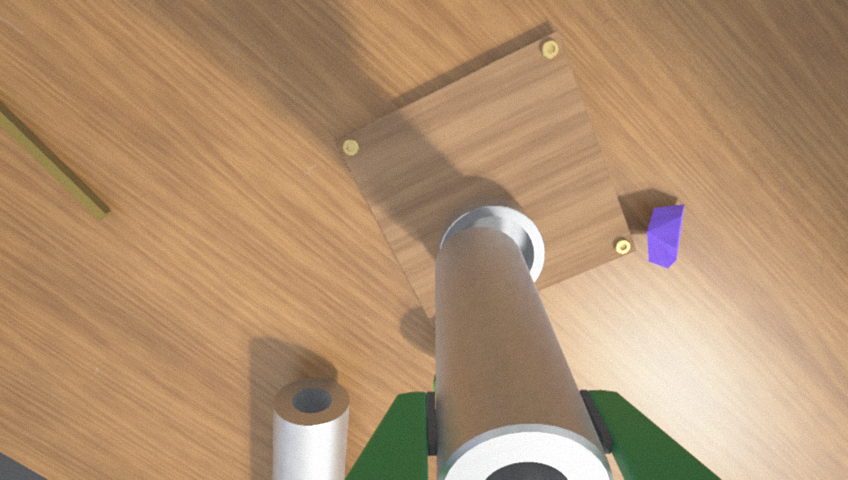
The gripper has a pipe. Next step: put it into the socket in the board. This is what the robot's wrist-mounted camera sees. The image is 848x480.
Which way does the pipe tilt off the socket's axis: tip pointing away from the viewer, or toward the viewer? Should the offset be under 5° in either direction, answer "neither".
neither

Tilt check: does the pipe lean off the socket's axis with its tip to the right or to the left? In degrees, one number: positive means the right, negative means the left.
1

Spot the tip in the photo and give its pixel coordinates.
[479, 268]

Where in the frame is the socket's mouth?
[491, 257]

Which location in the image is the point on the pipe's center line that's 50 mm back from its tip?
[493, 339]

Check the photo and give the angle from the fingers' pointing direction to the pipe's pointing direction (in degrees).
3°

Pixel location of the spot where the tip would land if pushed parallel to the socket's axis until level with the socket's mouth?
[476, 257]

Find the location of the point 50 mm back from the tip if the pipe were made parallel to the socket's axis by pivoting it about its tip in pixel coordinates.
[495, 330]

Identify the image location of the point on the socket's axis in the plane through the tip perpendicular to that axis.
[495, 268]

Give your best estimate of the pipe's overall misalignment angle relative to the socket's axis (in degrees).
4°
